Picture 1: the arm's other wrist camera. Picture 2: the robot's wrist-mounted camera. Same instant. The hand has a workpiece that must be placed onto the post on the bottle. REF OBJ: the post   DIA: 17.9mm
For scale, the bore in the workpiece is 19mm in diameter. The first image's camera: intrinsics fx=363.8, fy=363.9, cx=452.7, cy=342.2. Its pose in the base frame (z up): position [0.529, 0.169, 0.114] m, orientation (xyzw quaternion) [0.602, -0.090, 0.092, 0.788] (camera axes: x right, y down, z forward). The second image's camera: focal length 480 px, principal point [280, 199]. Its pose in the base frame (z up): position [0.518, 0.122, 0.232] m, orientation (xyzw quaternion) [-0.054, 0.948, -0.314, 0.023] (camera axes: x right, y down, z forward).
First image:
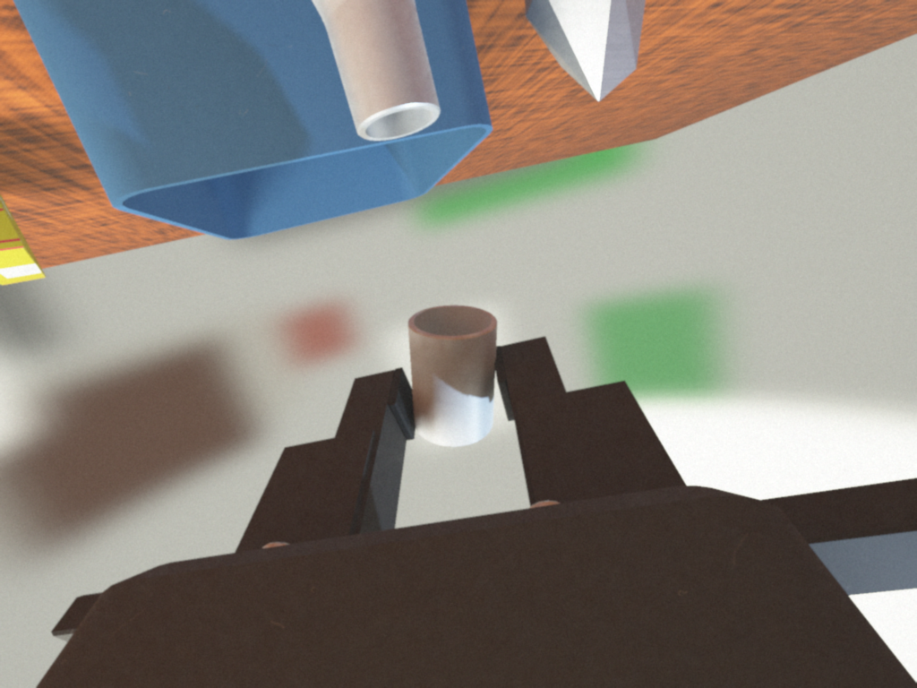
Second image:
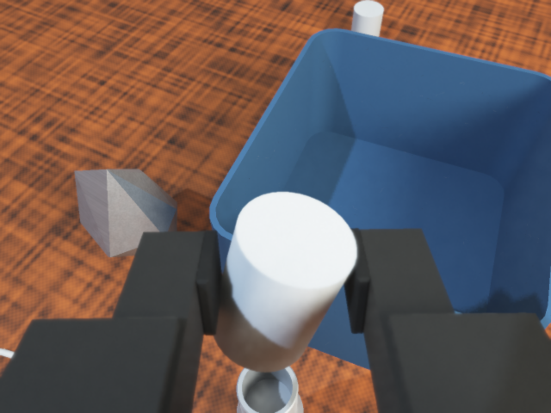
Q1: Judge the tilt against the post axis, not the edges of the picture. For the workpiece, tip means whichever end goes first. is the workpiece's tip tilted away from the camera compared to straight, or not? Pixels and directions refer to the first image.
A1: no

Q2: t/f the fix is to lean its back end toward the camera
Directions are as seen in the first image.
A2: true

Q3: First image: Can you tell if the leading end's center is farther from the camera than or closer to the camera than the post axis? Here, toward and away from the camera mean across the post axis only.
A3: Farther

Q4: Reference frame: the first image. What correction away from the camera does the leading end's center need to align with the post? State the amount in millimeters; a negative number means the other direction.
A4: -1.1

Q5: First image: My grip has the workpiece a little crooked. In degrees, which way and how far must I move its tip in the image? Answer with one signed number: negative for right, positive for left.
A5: 13.3°

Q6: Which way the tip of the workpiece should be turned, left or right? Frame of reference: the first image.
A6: It should be turned to the left.

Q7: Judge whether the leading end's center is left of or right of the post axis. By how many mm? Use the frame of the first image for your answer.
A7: 0.2 mm right
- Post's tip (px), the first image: [399, 124]
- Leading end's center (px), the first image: [452, 319]
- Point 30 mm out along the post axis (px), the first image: [437, 265]
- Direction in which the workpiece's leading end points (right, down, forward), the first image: [-0.01, -0.90, -0.43]
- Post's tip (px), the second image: [267, 386]
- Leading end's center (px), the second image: [260, 324]
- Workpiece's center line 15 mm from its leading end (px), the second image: [277, 285]
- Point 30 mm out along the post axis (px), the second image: [263, 351]
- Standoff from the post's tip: 43.4 mm
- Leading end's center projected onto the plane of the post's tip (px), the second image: [267, 382]
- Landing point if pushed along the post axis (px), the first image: [400, 126]

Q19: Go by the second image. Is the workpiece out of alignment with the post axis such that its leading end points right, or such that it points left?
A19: Left

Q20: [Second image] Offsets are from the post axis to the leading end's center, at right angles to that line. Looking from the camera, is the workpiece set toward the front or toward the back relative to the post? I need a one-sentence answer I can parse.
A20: It is set toward the back.

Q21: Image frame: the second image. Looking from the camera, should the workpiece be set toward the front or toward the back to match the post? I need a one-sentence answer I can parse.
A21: It should be set toward the front.
